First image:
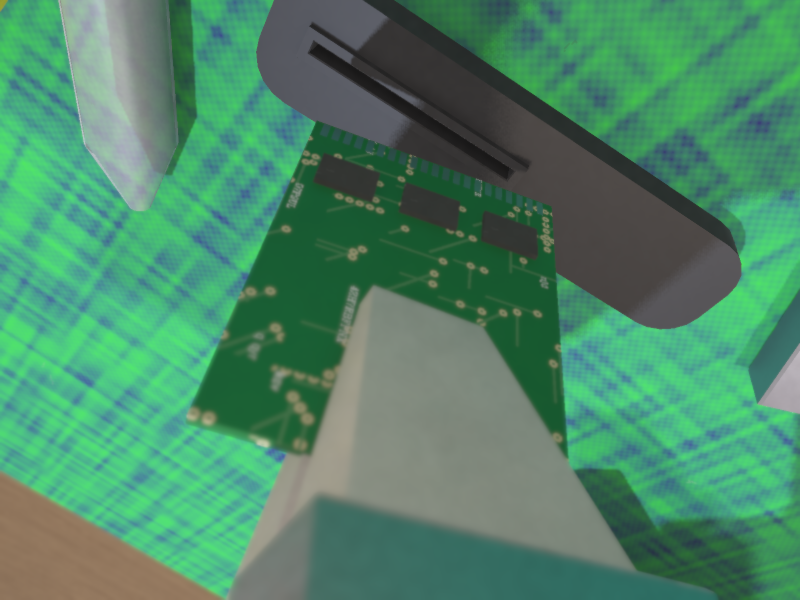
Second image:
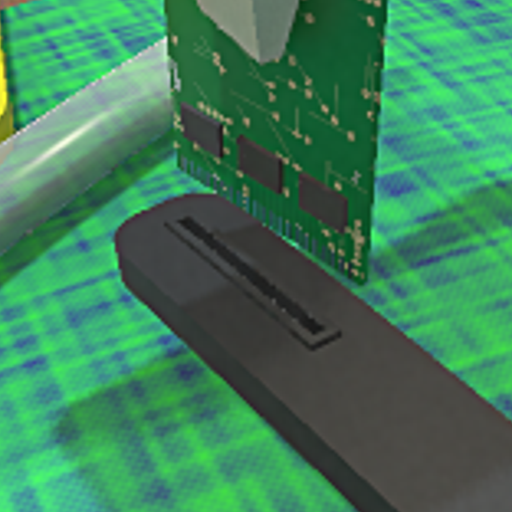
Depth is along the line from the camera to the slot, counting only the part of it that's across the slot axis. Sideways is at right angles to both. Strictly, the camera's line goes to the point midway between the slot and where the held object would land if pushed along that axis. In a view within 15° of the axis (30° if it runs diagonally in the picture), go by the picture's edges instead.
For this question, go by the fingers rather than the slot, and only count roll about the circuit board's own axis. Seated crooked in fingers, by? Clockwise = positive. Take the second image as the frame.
-10°

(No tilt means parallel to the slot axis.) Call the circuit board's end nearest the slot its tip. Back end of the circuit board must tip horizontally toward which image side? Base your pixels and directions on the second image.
Left

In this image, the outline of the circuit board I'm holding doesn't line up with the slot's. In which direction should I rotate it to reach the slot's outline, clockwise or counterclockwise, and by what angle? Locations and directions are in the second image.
Clockwise, 10°.

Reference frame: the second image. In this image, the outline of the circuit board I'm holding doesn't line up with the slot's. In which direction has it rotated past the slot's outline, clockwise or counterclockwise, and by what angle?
Counterclockwise, 10°.

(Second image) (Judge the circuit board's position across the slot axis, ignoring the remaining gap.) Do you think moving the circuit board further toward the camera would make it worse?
Yes

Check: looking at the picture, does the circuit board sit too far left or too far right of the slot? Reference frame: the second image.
Too far right

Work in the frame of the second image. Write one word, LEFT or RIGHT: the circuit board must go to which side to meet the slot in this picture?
LEFT

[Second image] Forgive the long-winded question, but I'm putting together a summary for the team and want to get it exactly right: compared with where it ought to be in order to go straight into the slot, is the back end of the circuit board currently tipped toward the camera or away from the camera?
Toward

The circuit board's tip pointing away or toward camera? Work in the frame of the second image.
away
